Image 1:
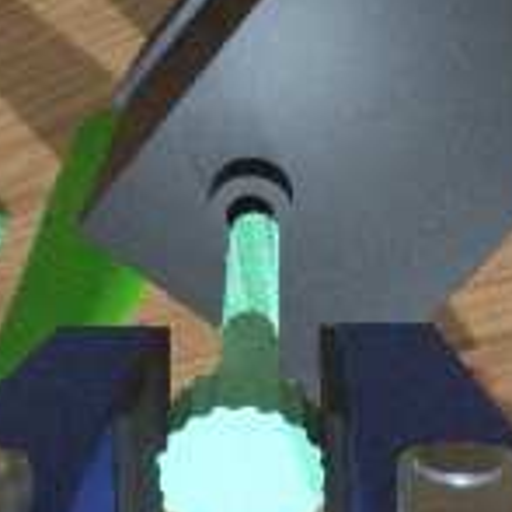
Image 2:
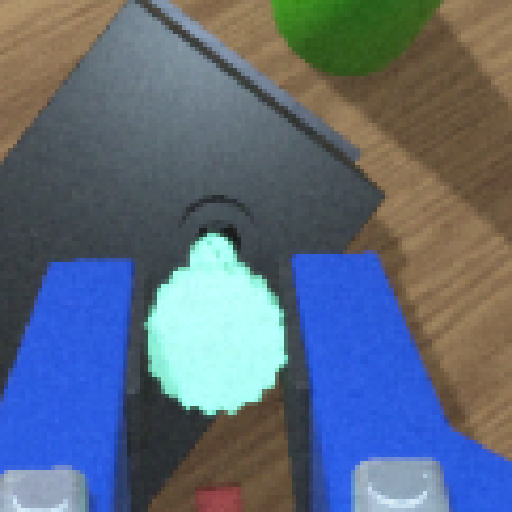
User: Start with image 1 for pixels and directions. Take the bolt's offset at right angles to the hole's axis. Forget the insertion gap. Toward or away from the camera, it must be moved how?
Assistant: Away from the camera

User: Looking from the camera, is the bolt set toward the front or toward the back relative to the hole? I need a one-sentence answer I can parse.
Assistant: It is set toward the front.

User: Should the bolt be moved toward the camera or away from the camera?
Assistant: away from the camera

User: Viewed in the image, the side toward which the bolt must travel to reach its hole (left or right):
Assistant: Left
